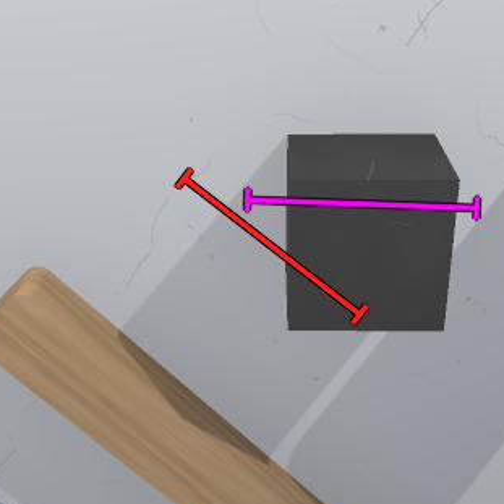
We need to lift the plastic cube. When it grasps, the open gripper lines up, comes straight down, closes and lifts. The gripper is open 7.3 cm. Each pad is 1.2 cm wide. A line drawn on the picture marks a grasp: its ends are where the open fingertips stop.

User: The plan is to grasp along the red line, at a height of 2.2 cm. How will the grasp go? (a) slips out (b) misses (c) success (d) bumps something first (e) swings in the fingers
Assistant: d
